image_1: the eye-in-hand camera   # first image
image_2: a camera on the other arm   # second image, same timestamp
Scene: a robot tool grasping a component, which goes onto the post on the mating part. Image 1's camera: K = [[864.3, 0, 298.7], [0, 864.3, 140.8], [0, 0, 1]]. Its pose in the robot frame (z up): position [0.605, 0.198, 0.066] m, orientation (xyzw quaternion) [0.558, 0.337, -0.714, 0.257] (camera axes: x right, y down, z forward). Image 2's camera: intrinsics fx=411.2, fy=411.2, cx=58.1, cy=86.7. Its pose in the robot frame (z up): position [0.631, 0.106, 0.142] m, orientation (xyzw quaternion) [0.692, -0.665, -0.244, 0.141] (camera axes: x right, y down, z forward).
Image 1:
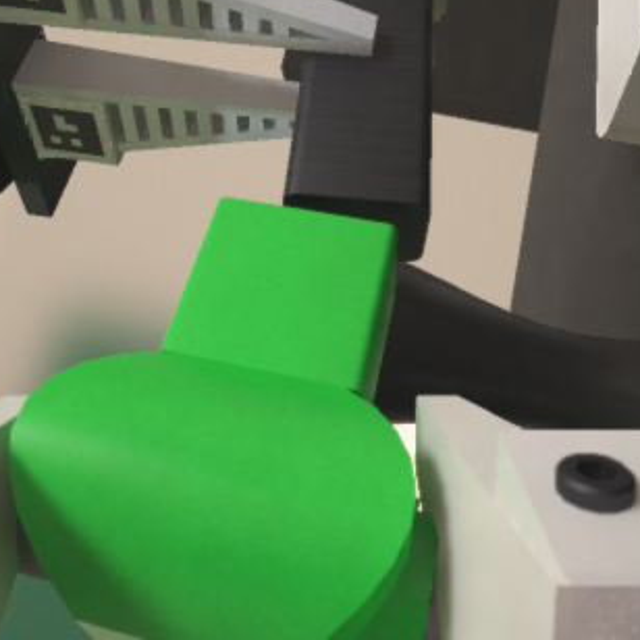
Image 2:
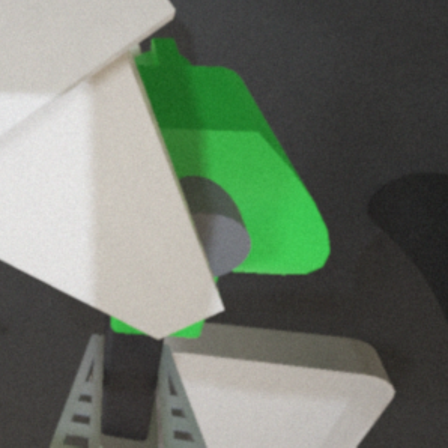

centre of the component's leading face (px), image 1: x=309, y=248
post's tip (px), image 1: x=354, y=229
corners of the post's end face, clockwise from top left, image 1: x=281, y=191, x=433, y=205, x=421, y=263, x=283, y=250
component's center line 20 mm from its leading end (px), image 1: x=272, y=376
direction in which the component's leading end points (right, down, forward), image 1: [0.25, -0.73, 0.63]
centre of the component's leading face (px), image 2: x=149, y=281
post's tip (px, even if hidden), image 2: x=138, y=268
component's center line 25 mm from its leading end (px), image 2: x=162, y=208
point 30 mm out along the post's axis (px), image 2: x=149, y=170
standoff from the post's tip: 2.5 mm
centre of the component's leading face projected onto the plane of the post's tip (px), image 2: x=148, y=289
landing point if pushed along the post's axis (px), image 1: x=311, y=234
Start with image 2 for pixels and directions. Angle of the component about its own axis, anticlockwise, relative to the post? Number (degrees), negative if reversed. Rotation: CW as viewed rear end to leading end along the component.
3
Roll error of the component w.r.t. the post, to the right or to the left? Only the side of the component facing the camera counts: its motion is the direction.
right
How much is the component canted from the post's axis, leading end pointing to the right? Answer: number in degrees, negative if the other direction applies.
-1
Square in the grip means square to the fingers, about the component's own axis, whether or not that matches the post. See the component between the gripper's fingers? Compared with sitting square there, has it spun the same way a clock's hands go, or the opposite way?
It has spun the opposite way to a clock's hands, by 3°.
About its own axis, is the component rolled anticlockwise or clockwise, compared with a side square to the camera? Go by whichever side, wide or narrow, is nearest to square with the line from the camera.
anticlockwise
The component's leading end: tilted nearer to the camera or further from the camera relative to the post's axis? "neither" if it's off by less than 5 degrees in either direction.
further
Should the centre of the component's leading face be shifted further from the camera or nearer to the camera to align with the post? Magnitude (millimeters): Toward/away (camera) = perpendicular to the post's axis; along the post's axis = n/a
5.7 mm further
